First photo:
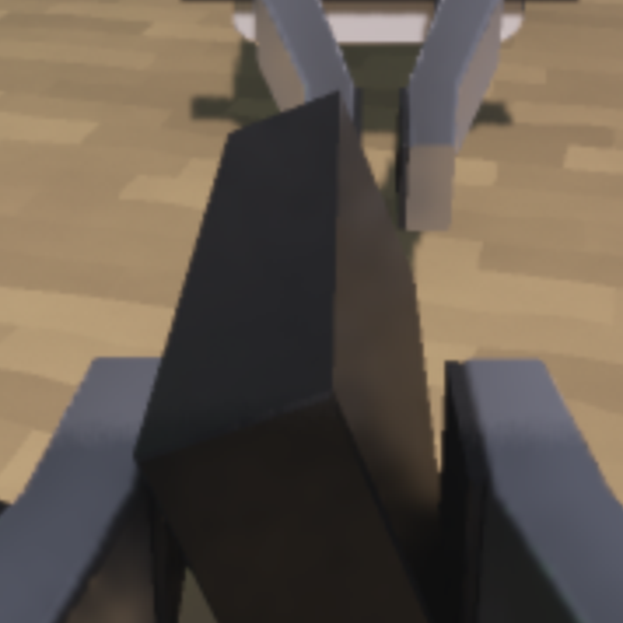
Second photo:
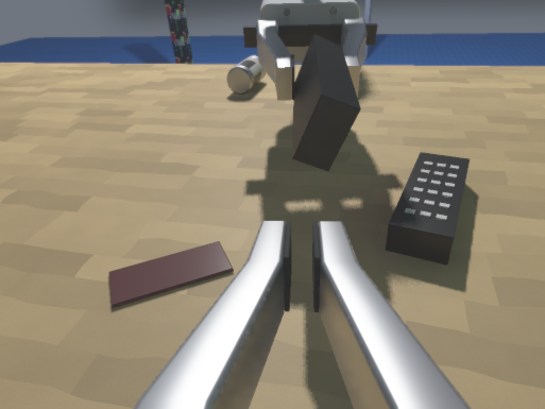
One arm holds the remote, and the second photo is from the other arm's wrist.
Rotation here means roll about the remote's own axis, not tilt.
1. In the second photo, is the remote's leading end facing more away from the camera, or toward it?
toward

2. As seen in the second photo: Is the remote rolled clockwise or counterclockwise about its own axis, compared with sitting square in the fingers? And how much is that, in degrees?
clockwise, 22°
